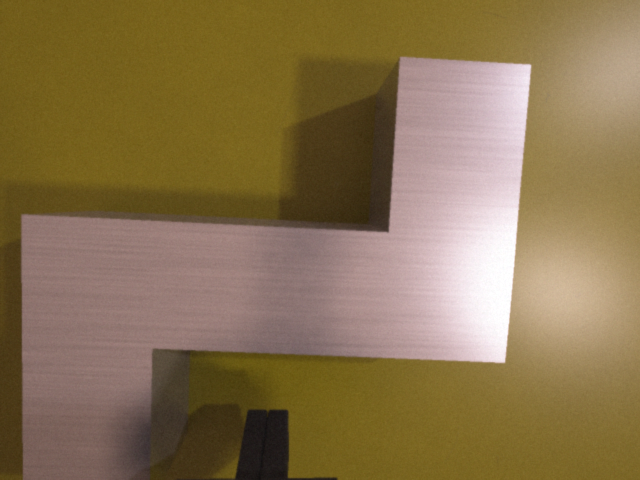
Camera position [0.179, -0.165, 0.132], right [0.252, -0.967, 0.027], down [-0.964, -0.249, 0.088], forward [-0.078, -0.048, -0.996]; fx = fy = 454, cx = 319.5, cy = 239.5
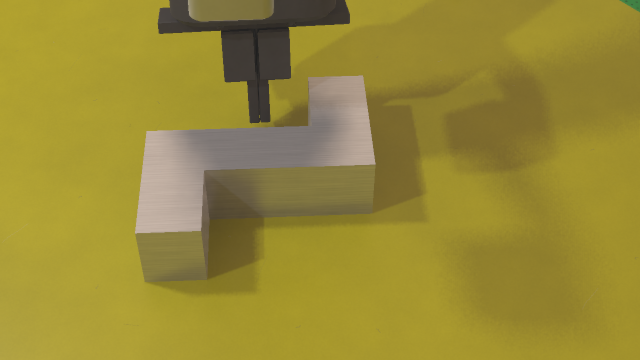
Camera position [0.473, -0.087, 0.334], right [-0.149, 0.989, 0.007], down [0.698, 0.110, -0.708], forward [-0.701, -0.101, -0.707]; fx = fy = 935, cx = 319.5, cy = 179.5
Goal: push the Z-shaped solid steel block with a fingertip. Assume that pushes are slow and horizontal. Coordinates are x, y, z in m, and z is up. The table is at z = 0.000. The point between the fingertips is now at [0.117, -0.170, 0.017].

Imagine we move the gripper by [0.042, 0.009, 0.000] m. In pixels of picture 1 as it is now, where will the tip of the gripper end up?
[275, 274]

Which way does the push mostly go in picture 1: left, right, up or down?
up

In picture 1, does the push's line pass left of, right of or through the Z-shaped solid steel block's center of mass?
Through it

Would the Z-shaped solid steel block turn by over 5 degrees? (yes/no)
no
